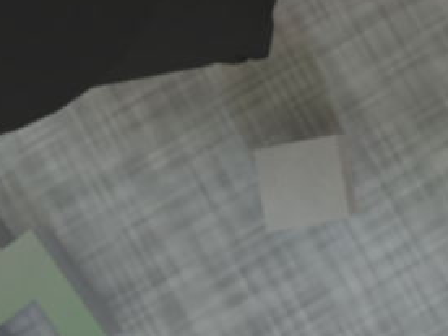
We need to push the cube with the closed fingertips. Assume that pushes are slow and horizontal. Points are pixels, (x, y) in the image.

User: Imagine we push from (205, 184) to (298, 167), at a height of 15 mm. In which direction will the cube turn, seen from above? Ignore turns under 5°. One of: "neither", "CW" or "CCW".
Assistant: CW
